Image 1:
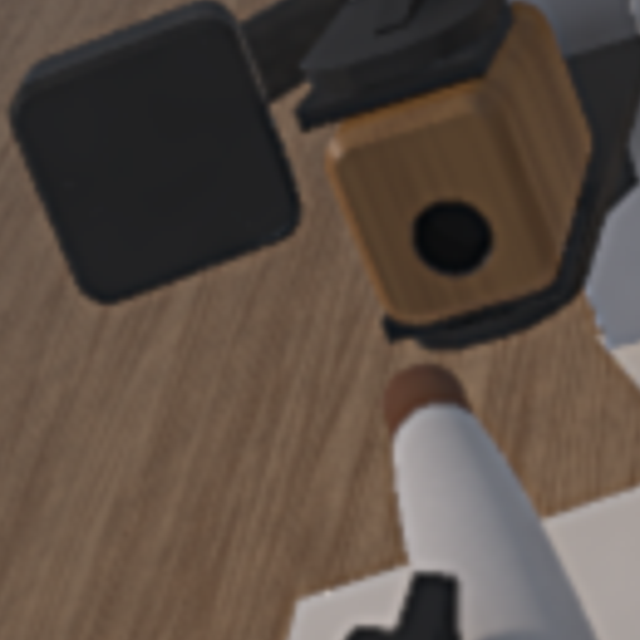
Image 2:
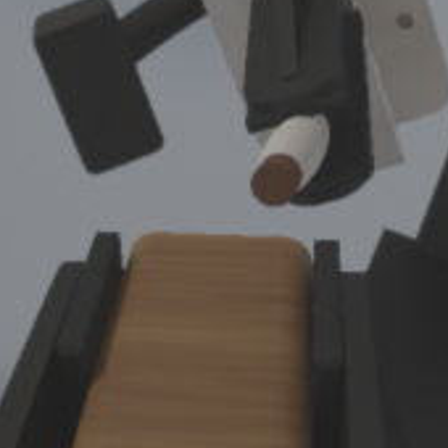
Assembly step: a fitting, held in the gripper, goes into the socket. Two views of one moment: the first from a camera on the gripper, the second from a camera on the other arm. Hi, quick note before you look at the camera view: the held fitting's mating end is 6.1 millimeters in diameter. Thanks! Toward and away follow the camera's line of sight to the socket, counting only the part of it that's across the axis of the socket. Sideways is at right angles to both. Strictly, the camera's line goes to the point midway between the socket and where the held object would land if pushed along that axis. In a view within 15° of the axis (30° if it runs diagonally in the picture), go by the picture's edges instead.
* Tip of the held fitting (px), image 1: (422, 399)
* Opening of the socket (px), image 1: (452, 238)
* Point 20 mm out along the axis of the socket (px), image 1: (408, 339)
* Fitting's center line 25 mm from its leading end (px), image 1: (490, 583)
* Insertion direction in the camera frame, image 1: [0.07, -0.31, 0.95]
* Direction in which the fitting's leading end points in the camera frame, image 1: [-0.27, -0.29, 0.92]
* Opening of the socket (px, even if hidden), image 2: (242, 296)
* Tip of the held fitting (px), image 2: (273, 185)
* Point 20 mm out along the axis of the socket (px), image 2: (252, 200)
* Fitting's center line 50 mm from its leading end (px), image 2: (308, 130)
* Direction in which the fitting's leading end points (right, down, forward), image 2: [-0.11, 0.01, -0.99]
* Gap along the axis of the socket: 26.1 mm
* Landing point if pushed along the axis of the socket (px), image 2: (264, 307)
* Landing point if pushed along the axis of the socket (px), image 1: (476, 258)

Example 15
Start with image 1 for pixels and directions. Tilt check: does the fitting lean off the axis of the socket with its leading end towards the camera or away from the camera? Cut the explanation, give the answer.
Away

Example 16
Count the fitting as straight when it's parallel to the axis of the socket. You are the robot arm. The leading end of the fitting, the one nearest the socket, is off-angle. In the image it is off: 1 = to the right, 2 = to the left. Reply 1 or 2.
2

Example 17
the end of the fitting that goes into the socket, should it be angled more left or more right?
right

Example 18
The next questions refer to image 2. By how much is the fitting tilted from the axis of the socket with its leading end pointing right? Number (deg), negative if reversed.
-7.0

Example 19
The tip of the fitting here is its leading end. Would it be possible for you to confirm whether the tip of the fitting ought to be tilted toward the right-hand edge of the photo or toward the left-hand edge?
It ought to be tilted toward the right-hand edge.

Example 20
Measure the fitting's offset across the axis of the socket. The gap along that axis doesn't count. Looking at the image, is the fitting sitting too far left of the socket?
No

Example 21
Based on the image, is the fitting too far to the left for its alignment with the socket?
No

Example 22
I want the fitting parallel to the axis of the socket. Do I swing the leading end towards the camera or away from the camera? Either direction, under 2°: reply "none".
Away

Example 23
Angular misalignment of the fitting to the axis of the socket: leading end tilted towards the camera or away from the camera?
Towards
